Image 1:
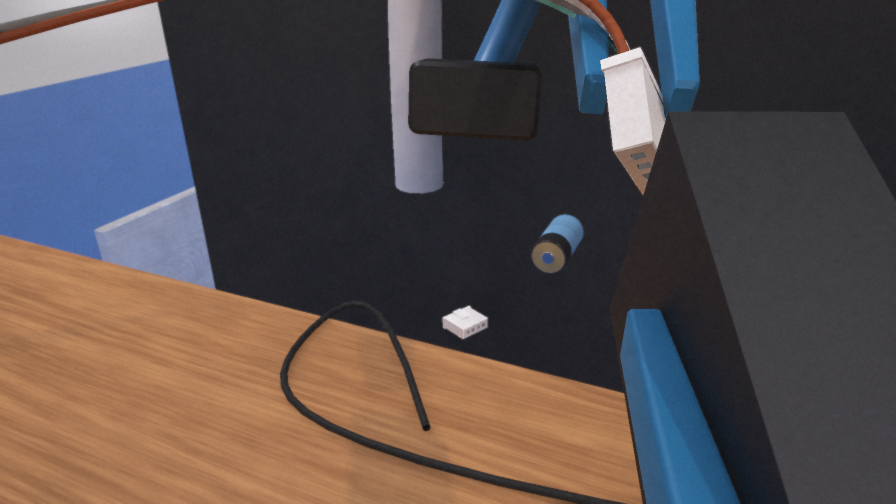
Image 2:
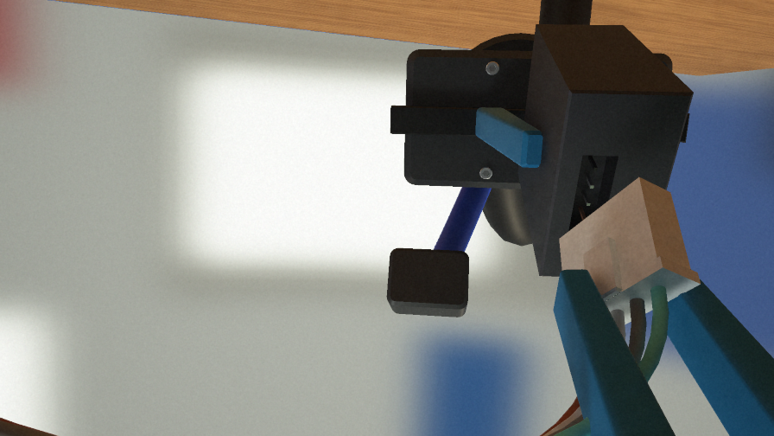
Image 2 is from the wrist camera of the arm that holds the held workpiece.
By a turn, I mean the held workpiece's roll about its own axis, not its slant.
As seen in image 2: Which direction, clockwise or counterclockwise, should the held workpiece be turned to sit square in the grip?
Counterclockwise

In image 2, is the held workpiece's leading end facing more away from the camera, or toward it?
Away

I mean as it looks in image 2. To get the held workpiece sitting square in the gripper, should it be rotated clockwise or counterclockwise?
Counterclockwise

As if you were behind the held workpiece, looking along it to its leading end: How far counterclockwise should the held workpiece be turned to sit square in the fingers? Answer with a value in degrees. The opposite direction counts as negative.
26.2

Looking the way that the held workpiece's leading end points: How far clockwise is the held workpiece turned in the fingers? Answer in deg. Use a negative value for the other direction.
26.2
